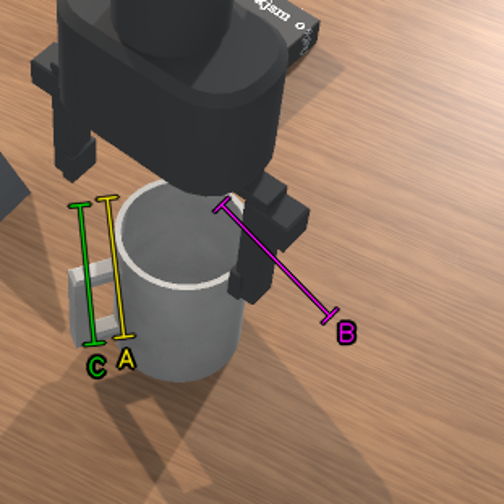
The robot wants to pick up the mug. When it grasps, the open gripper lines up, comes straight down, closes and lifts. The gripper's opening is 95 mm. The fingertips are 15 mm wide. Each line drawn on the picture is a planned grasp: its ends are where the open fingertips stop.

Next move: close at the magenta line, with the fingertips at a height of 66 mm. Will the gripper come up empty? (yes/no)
yes
